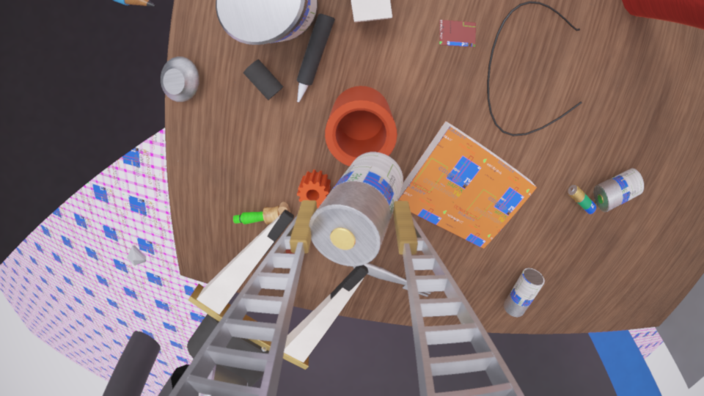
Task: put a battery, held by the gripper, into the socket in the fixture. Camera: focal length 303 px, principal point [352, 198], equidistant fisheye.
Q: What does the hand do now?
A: Swing the battery's tail end 16 degrees to the right, pivoting on its leading end. Move the battery 8.2 mm to the left and 15.6 mm toward the viewer. Then slide it straight in.
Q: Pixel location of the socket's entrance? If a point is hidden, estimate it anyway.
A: [361, 135]
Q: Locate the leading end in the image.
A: [375, 177]
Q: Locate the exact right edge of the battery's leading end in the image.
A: [403, 179]
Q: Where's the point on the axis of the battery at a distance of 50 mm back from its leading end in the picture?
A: [350, 224]
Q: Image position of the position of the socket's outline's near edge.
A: [359, 111]
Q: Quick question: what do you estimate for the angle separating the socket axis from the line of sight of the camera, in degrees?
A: 19 degrees
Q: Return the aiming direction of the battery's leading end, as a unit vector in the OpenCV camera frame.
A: [0.30, -0.48, 0.82]
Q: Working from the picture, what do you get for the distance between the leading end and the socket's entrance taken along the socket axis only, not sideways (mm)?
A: 32.2 mm
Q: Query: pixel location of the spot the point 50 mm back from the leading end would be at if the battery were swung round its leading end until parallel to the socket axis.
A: [380, 227]
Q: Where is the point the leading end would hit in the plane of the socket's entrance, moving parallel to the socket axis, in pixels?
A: [374, 156]
